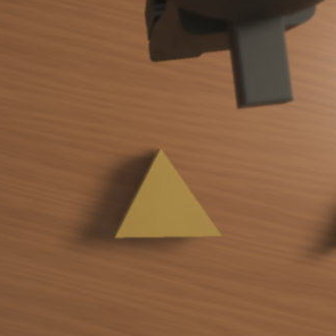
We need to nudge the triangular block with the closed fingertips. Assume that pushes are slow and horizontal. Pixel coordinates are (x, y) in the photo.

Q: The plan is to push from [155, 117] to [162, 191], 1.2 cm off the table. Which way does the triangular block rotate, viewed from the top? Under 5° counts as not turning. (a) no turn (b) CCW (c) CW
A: a
